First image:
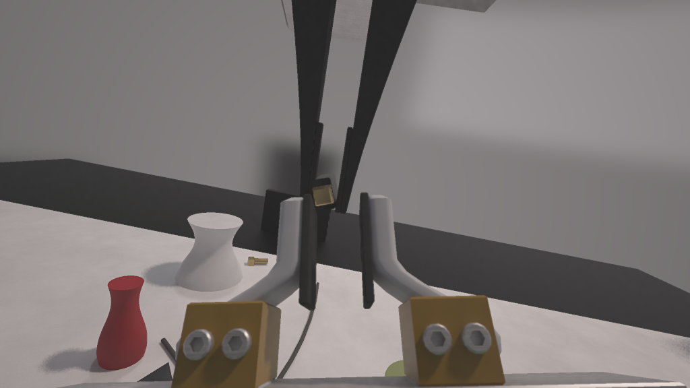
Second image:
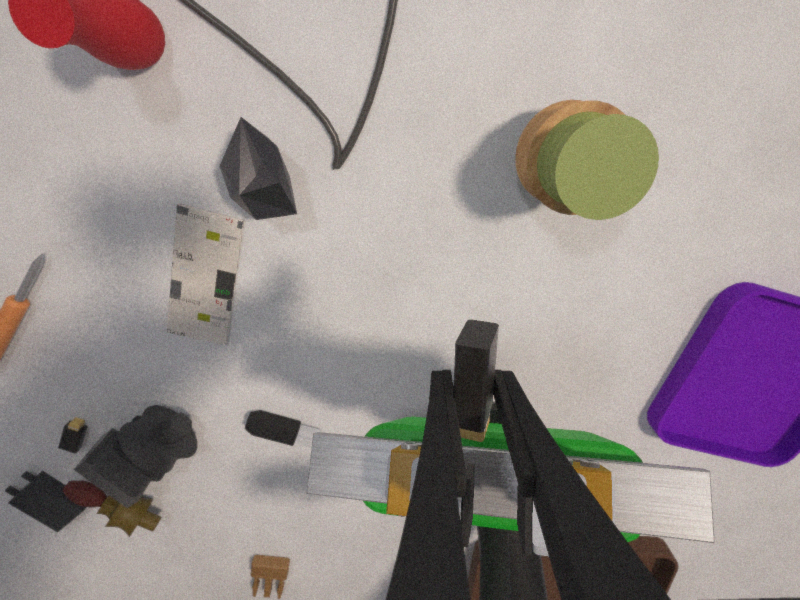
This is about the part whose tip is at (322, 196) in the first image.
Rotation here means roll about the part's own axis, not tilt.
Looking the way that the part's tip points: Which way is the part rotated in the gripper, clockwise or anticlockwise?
clockwise
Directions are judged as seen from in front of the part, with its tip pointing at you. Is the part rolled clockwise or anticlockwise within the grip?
anticlockwise
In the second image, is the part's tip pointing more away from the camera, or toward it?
away
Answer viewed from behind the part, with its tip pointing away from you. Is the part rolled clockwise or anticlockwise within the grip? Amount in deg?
19° clockwise
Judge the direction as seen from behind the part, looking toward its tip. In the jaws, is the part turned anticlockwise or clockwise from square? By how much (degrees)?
19° clockwise
